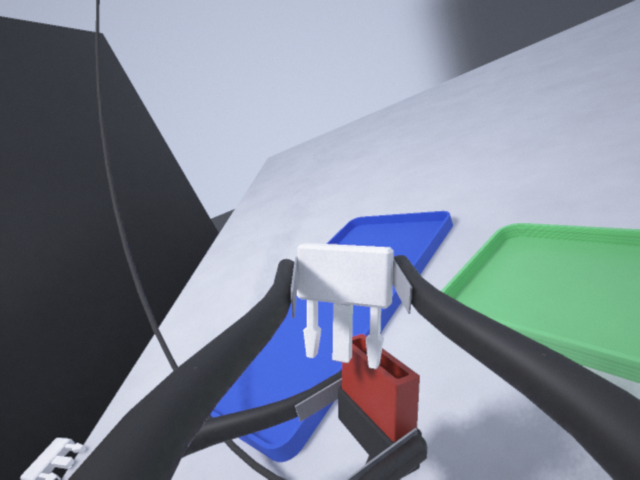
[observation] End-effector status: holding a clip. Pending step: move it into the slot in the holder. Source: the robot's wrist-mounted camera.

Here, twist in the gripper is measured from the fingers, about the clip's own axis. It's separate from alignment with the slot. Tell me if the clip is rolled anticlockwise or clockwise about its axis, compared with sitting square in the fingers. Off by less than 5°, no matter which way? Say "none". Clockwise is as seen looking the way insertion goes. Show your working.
Across its leading end, its midline runs from (308, 354) to (378, 365)
Square in the fingers, that would run from (305, 359) to (378, 360)
So it's rolled about 21° clockwise
Final answer: clockwise
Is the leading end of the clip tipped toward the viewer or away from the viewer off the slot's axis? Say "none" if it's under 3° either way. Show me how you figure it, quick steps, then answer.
If it were straight, the clip would be seen about 58° from end-on
It's seen about 66° from end-on
Its back end leans 66 - 58 = 8° away from the viewer, so its leading end points toward the viewer
Final answer: toward
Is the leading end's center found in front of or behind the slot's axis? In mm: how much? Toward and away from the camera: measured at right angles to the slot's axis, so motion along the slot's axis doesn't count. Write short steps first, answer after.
Leading end at (342, 359), slot at (377, 356)
Gap along the axis ≈ 3.4 mm
Pushed straight in, it lands at (342, 369)
Its miss has a component of 14.6 px toward the viewer
Scale that way ≈ 1.71 px/mm
Offset = 14.6 / 1.71 = 8.5 mm
Final answer: 8.5 mm in front
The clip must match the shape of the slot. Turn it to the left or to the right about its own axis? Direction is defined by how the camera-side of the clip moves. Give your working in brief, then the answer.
Across its leading end, its midline runs from (308, 354) to (378, 365)
Matched to the slot, that would run from (324, 347) to (363, 375)
So it's rolled about 41° to the right
Final answer: left
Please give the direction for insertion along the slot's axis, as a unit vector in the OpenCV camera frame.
[0.02, 0.97, 0.24]
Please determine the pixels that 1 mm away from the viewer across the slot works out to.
1.6
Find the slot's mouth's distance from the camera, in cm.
13.2 cm
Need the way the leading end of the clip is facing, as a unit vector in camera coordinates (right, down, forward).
[-0.01, 0.99, 0.10]
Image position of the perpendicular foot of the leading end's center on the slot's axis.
(377, 347)
